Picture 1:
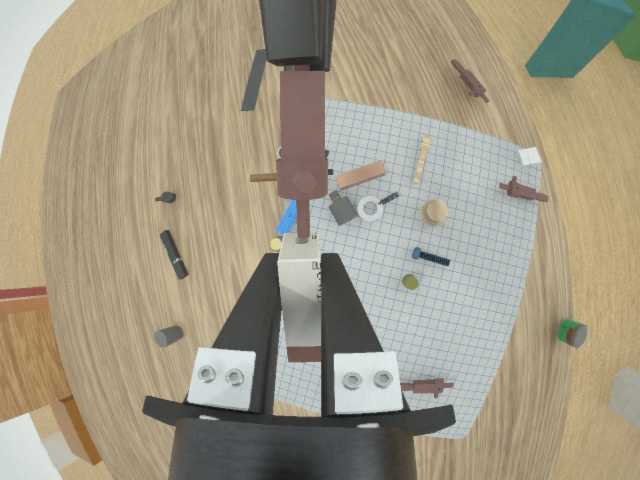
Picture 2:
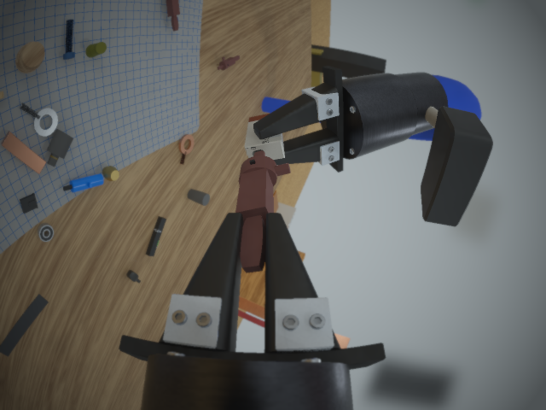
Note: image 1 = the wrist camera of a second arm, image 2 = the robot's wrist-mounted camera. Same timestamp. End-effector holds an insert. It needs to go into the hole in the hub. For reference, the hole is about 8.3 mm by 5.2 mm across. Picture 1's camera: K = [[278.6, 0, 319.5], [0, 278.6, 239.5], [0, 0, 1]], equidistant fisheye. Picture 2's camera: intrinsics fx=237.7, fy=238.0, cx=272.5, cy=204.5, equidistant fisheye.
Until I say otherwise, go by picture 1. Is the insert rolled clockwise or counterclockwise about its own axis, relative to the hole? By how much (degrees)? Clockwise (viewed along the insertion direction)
counterclockwise, 5°
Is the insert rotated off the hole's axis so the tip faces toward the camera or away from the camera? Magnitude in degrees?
0°
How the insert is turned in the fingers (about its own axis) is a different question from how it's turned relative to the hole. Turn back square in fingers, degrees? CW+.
+16°
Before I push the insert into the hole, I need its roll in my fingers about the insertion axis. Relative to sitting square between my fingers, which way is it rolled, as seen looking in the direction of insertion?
Counterclockwise
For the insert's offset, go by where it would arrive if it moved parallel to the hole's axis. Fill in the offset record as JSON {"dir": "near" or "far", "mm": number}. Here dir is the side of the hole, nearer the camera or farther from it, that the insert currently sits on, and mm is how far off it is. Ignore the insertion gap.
{"dir": "near", "mm": 1}
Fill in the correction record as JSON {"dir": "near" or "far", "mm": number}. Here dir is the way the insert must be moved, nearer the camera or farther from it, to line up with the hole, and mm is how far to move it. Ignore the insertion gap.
{"dir": "far", "mm": 1}
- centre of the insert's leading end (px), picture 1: x=303, y=234
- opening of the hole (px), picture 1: x=301, y=239
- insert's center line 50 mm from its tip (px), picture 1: x=301, y=94
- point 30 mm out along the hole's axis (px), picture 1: x=299, y=159
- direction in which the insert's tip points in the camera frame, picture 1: [0.00, 0.92, 0.39]
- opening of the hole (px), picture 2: x=258, y=153
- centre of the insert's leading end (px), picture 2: x=259, y=154
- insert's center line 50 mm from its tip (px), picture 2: x=255, y=209
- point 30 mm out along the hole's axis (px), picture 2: x=256, y=182
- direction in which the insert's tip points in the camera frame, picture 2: [-0.01, -0.70, 0.72]
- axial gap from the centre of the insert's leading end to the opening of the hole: 0.3 cm
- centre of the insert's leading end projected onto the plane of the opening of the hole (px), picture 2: x=259, y=152
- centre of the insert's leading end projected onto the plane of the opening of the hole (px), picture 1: x=303, y=240
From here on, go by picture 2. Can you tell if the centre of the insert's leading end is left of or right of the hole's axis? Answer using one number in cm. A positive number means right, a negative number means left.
0.1
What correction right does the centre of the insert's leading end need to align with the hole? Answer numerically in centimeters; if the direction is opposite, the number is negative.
-0.1
